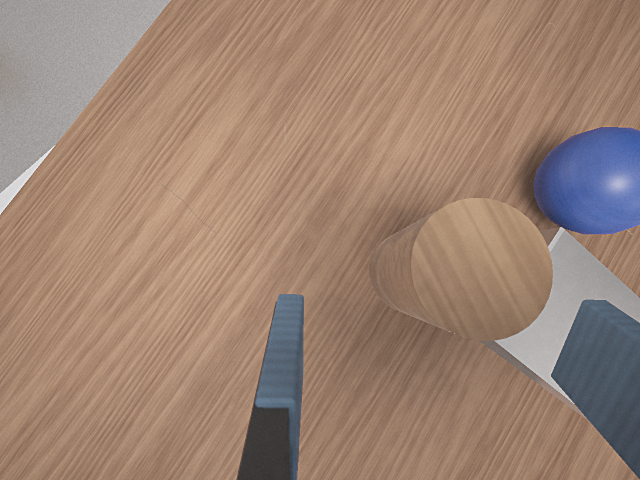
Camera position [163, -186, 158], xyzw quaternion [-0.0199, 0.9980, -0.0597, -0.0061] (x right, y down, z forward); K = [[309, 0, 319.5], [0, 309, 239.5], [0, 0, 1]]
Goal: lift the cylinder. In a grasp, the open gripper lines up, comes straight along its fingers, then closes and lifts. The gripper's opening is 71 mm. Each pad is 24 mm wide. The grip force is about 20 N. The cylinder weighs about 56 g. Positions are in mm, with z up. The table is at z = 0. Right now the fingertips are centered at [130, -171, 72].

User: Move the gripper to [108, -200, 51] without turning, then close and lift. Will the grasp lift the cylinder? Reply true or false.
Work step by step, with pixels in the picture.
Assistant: Open fingertips: [370, 241] and [571, 245]
Their height above the table: 51 mm
Way in: clear.
The fingers overlap it by 28 mm from their tips.
Width at the pads: 41 mm
Once gripped, the pads press on it head-on.
Weight: about 56 g
Center of mass: [436, 270]
The pads can hold that.
Answer: true

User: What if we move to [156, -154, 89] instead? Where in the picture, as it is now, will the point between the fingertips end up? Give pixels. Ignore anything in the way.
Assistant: [343, 431]

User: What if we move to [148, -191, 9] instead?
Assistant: [347, 268]

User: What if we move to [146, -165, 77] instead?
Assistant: [376, 366]

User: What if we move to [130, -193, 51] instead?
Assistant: [410, 262]

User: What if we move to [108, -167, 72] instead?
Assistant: [513, 355]

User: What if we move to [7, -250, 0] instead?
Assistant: [611, 168]

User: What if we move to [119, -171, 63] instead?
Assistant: [458, 332]
